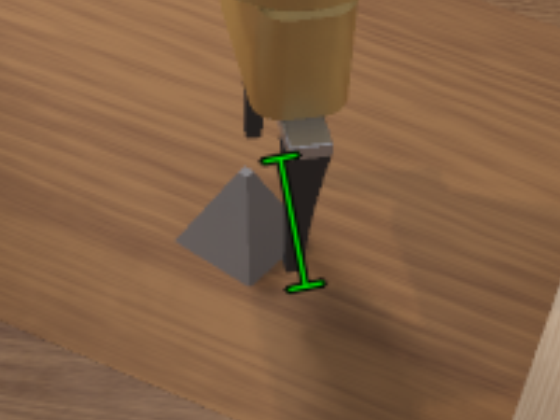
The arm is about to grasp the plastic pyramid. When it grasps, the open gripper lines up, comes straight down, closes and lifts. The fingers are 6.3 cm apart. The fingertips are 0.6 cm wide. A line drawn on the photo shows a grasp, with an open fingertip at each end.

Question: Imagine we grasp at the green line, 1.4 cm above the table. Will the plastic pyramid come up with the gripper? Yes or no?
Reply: No
